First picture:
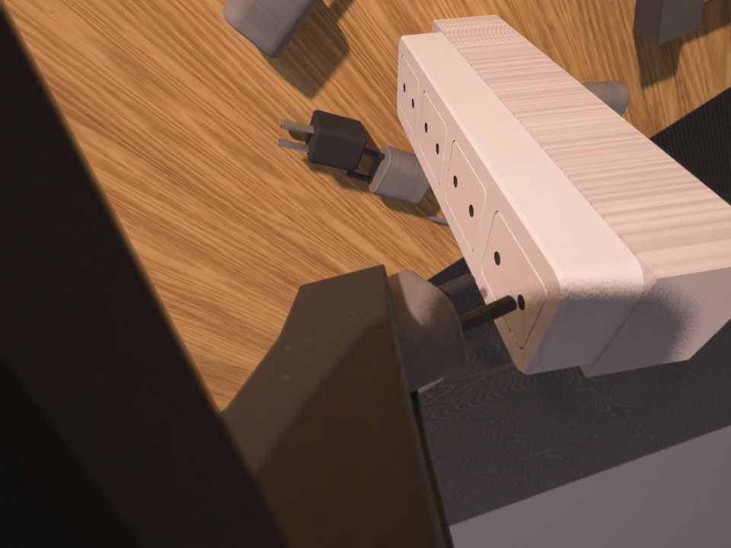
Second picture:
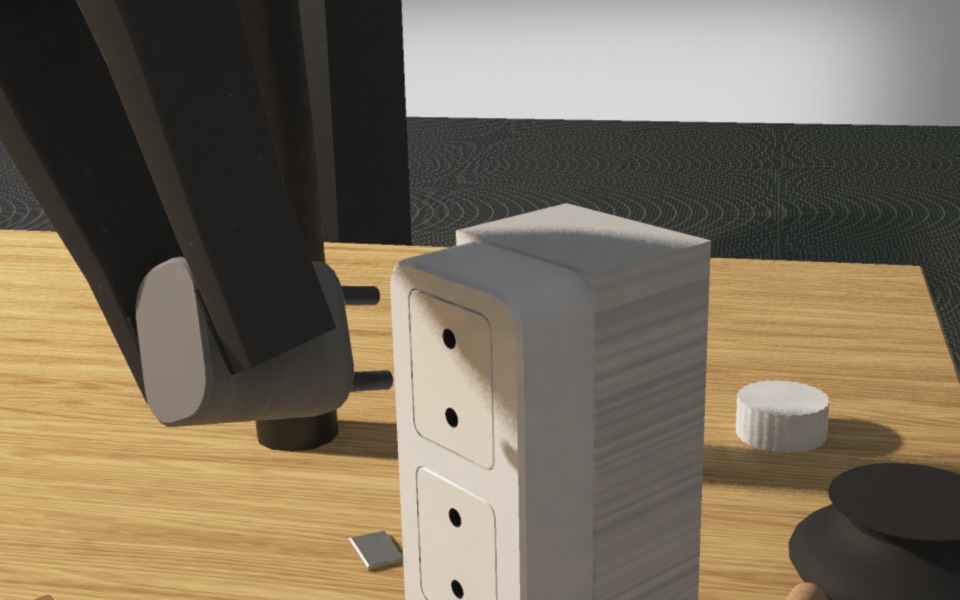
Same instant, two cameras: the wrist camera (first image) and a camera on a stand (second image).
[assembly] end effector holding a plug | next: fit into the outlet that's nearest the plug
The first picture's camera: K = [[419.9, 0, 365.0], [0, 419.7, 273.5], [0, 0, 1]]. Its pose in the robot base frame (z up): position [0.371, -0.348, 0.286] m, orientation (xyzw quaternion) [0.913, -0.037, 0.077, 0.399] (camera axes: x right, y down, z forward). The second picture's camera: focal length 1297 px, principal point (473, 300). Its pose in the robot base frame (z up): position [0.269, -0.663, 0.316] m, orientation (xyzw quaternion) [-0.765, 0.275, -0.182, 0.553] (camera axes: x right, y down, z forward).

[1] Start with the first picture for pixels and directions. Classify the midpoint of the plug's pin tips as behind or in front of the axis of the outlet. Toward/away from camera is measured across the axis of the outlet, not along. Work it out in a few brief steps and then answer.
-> The first picture: tip at (491, 289), outlet at (508, 279)
The second picture: tip at (382, 337), outlet at (450, 378)
Let g be the gap along the axis, d the offset away from the first picture's camera, and s the offset downward in the first picture
s ≈ 2.4 mm
In the first picture it looks 5.0 mm out along the axis: 0.91 g + 0.41 d = 5.0
In the second picture it looks -13.4 mm across the axis (down is positive): 0.91 d - 0.42 s = -13.4
Solving: g = 11.6 mm, d = -13.6 mm
=> In front

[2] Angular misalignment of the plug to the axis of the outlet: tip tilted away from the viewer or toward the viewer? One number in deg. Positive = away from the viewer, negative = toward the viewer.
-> 6

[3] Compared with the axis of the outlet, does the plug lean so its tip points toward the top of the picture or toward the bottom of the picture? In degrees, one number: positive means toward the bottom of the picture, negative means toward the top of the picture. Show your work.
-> Tip at (491, 289)
20 mm back along its center line: (429, 317)
If it were straight, that would be at (422, 300)
The difference has a component of 17.4 px toward the bottom of the picture
At about 3.66 px/mm, that's 17.4 / 3.66 = 4.8 mm
Its back end leans asin(4.8 / 20) = 14° that way, so its tip points toward the top of the picture
=> -14

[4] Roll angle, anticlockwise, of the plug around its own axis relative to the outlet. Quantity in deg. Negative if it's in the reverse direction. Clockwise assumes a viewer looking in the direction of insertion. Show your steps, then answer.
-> Across its tip, its midline runs from (490, 283) to (492, 296)
Matched to the outlet, that would run from (492, 285) to (490, 294)
So it's rolled about 26° anticlockwise
=> 26

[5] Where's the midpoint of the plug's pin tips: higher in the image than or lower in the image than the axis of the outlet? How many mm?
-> Lower, 2.4 mm

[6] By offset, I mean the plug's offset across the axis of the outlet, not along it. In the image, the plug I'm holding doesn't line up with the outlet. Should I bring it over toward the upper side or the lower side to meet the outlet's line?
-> upper
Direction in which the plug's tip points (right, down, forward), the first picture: [0.91, -0.36, 0.21]
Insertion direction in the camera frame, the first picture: [0.99, -0.14, 0.10]
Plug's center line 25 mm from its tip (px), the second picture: (290, 339)
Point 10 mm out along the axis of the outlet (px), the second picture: (414, 390)
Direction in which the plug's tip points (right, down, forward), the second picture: [0.71, 0.00, 0.71]
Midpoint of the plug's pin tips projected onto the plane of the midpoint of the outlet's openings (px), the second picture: (423, 325)
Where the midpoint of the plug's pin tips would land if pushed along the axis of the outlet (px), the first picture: (530, 284)
